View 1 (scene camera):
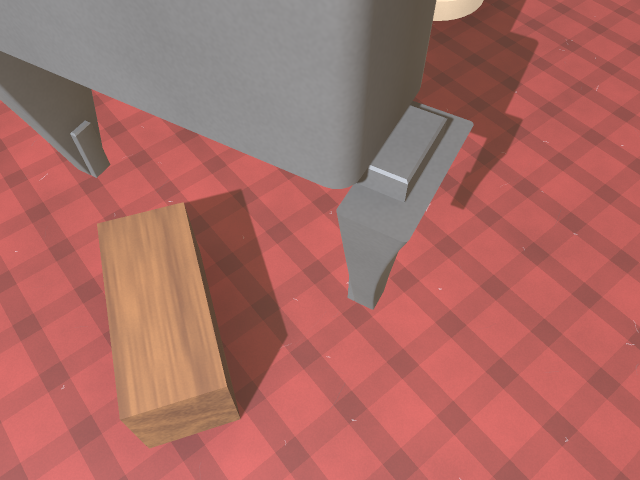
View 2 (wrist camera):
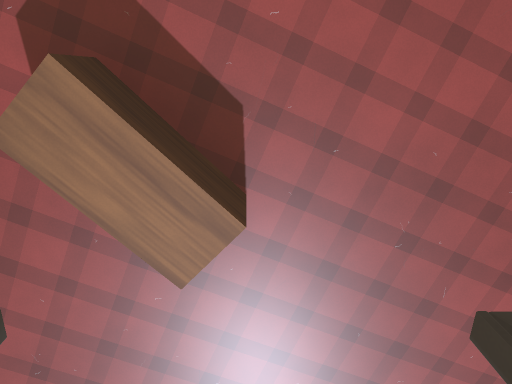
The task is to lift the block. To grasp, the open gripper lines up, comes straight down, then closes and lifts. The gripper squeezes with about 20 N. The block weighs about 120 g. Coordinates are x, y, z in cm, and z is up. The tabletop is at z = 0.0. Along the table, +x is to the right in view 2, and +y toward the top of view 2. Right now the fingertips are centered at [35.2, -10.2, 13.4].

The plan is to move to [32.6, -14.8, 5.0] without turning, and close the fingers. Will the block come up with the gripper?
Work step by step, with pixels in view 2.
Open fingertips: [87, 285] and [287, 287]
Their height above the table: 5.0 cm
Way in: clear.
Between the pads: nothing. They close 0.5 cm short of it.
Answer: No.
